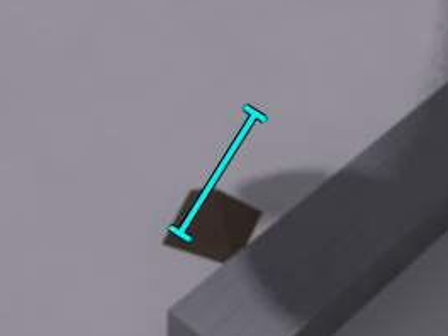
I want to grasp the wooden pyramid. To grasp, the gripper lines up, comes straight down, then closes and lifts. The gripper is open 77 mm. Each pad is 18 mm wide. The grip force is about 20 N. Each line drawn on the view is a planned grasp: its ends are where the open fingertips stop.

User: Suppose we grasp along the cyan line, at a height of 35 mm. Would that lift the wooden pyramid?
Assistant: No.
